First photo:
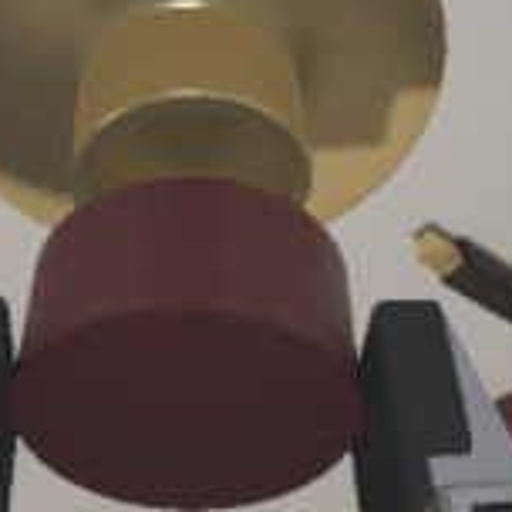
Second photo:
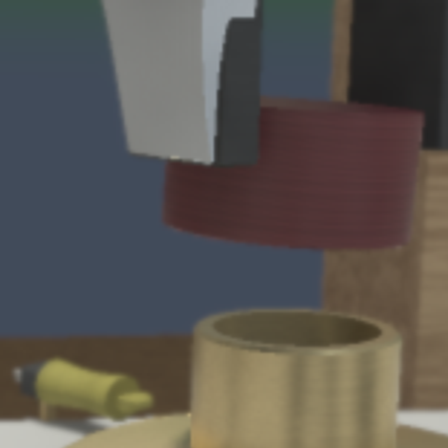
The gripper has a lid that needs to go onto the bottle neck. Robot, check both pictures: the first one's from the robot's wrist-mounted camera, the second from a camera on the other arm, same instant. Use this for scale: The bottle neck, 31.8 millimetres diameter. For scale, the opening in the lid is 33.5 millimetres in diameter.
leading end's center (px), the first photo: [190, 293]
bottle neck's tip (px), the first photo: [192, 189]
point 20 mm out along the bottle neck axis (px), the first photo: [196, 307]
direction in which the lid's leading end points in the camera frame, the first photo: [0.06, -0.56, 0.82]
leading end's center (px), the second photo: [284, 230]
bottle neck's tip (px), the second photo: [296, 328]
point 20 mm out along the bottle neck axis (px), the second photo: [301, 198]
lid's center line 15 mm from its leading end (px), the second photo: [293, 133]
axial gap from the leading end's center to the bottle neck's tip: 14.6 mm
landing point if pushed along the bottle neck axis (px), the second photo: [281, 323]
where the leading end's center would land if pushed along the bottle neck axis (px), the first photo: [188, 209]
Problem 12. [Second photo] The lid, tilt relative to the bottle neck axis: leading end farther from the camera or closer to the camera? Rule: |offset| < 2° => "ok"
ok
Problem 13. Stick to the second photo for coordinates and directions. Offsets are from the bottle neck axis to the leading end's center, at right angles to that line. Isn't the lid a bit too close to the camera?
No
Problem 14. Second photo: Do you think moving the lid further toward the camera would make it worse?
No
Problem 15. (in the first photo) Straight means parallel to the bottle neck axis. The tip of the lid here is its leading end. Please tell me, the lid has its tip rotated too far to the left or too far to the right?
Too far to the right.
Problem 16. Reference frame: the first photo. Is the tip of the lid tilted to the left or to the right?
The tip is tilted to the right.
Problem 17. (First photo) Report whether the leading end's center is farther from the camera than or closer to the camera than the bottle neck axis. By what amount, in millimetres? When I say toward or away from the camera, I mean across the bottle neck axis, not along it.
farther, 3.7 mm
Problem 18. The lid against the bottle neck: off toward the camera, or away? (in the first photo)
away
